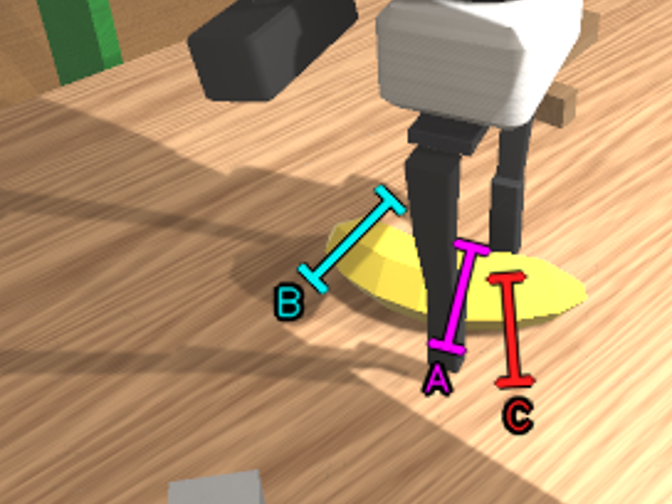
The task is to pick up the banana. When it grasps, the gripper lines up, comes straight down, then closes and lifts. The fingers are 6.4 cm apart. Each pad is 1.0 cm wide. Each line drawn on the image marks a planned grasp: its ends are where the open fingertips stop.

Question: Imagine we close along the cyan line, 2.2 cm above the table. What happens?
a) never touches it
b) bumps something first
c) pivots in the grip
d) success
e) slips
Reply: e
